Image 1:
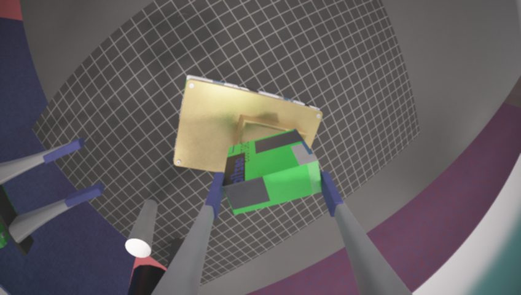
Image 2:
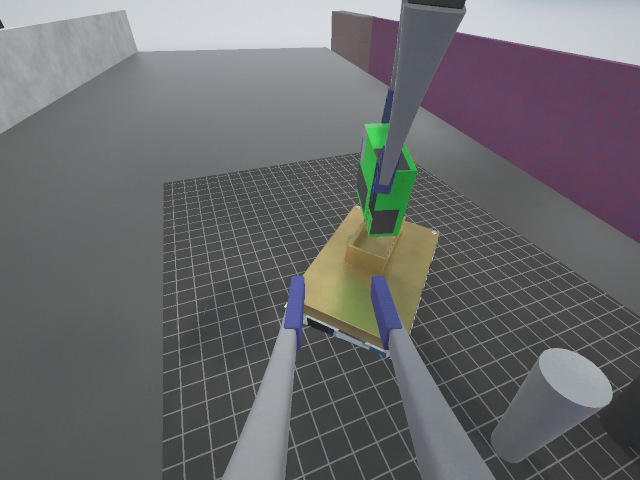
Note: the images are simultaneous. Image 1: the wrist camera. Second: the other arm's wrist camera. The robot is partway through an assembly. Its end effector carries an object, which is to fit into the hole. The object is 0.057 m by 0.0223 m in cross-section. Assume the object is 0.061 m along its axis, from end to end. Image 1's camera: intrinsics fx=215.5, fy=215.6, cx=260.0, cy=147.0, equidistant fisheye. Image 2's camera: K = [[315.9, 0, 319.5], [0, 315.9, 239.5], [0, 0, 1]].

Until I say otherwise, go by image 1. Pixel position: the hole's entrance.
(273,143)

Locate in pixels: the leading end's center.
(265,149)

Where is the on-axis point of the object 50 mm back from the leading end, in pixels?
(272,181)

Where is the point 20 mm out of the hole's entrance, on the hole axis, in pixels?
(279,152)

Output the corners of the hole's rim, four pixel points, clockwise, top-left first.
(246,124), (304,136), (296,159), (239,150)

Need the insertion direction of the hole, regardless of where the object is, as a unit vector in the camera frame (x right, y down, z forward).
[-0.22, -0.41, 0.88]

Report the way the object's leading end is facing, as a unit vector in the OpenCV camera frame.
[-0.06, -0.39, 0.92]

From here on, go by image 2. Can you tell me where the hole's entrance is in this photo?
(378,229)

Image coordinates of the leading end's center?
(375,211)

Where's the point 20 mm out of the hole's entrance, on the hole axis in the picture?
(383,211)

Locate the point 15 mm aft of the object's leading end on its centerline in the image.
(378,196)

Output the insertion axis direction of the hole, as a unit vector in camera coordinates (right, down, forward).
[-0.08, 0.76, 0.64]

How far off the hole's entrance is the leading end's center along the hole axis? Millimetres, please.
29 mm

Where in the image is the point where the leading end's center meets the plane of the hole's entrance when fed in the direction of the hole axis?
(369,238)

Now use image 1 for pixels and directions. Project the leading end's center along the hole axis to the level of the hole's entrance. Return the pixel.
(258,136)

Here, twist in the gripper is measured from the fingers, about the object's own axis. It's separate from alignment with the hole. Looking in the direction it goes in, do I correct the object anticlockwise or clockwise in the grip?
clockwise

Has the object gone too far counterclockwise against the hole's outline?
Yes

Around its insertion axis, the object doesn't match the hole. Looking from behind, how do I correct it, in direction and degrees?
Clockwise by 31°

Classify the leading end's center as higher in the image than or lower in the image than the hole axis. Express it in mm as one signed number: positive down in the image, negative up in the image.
-8

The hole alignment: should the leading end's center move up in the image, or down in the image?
down

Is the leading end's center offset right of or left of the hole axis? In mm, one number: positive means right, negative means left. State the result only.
-15

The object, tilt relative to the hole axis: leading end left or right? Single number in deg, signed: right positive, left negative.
9

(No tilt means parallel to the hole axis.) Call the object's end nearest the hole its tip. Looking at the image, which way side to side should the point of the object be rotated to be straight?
Left

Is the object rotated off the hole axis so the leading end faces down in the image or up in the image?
down

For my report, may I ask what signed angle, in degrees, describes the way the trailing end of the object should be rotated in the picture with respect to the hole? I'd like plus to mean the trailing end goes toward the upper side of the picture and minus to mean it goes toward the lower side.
-2°

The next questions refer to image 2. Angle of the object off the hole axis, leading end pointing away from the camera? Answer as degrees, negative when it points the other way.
9

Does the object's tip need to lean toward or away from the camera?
It needs to lean toward the camera.
